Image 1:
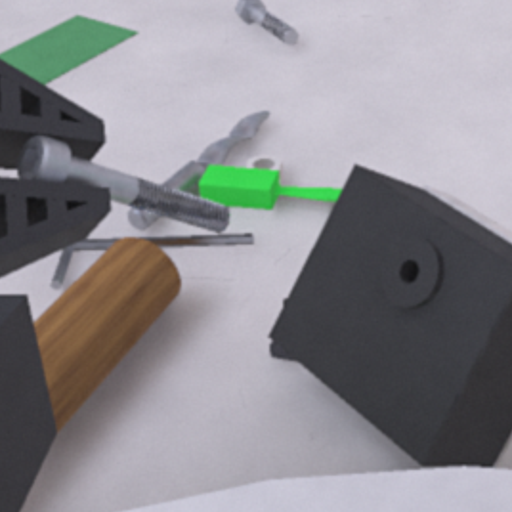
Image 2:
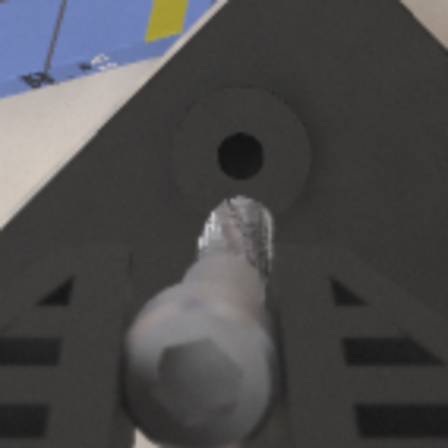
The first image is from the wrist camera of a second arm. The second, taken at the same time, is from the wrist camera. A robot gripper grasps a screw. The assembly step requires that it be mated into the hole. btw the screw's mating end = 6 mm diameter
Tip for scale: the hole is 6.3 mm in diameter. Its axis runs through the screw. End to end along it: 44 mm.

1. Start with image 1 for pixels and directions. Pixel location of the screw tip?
(221, 219)

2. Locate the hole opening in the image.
(409, 271)

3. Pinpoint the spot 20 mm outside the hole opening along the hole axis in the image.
(360, 258)

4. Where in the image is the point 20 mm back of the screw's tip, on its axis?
(142, 194)

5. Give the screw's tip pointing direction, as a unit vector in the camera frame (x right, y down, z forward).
[0.59, 0.22, 0.78]

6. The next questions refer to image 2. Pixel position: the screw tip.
(241, 230)

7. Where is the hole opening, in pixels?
(240, 156)

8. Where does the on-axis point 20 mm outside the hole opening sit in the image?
(241, 176)

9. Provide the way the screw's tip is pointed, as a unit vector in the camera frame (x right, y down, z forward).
[0.08, -0.15, 0.98]

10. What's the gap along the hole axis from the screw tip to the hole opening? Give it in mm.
66.8 mm

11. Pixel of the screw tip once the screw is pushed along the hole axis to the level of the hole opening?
(240, 145)

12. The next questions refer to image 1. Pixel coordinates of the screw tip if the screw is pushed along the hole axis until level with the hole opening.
(413, 269)

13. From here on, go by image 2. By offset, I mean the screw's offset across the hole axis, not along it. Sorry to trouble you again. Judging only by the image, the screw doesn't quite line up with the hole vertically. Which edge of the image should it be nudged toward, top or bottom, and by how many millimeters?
Bottom, 1.5 mm

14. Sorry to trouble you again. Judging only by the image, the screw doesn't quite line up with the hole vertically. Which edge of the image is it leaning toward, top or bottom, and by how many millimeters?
Top, 1.5 mm

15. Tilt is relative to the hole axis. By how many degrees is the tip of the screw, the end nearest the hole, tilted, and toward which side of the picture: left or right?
3° to the right

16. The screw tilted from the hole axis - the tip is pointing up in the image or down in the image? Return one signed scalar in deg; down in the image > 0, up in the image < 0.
-1

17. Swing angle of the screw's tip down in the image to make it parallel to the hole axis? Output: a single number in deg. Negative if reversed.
+1
